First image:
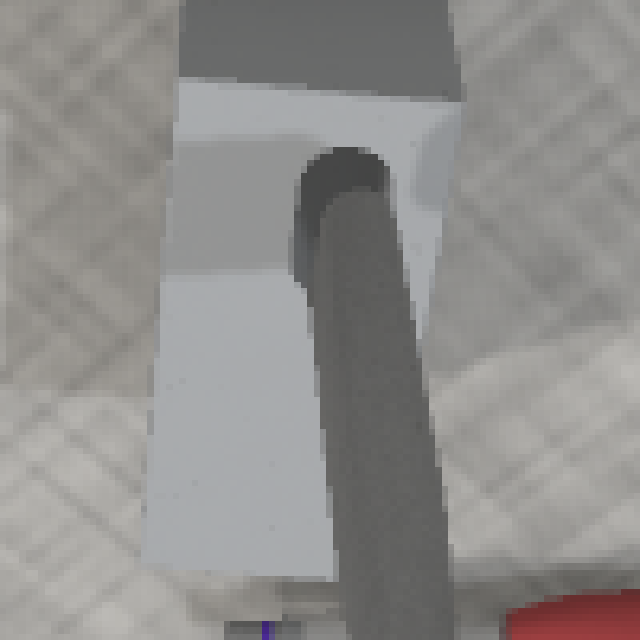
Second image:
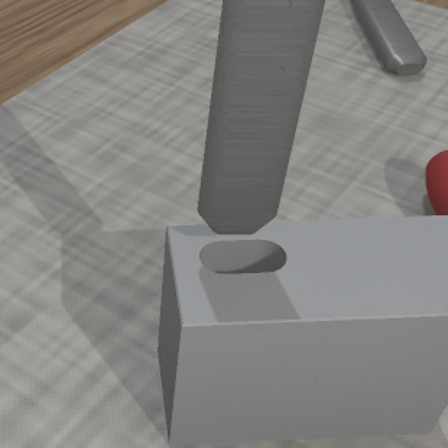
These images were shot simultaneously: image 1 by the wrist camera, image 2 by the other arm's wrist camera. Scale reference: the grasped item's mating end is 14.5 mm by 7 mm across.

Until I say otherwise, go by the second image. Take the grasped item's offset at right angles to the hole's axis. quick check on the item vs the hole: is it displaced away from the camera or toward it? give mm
toward the camera, 1 mm

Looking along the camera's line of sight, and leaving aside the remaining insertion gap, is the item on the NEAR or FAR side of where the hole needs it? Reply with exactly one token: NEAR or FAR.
NEAR

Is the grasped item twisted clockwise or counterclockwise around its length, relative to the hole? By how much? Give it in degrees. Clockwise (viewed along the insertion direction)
Clockwise, 3°

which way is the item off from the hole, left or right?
left

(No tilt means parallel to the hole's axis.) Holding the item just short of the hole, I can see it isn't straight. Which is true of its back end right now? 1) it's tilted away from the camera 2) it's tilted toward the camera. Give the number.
1

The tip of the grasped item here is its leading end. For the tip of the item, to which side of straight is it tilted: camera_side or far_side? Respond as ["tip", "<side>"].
["tip", "camera_side"]

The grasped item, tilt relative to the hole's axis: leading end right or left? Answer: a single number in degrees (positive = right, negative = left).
0

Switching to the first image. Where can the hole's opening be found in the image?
(341, 225)

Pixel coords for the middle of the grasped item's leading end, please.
(348, 236)

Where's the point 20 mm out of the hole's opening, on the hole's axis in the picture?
(348, 329)

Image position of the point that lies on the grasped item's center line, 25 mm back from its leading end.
(368, 381)

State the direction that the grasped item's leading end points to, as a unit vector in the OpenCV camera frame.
[-0.04, -0.64, 0.76]

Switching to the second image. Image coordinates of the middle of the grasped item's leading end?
(234, 227)

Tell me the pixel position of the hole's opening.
(242, 256)

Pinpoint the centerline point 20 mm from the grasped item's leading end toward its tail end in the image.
(250, 130)

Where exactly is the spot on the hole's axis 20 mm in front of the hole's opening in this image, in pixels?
(259, 169)

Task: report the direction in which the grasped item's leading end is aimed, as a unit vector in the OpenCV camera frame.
[0.00, 0.66, 0.75]

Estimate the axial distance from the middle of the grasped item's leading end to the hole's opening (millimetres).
7 mm

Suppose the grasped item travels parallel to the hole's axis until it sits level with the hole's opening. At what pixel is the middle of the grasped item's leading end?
(229, 256)

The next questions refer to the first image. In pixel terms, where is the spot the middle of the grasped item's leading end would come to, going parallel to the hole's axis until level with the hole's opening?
(346, 201)

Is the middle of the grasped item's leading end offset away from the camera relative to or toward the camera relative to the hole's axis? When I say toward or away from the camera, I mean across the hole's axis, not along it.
Toward

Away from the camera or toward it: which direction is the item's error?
Toward the camera.
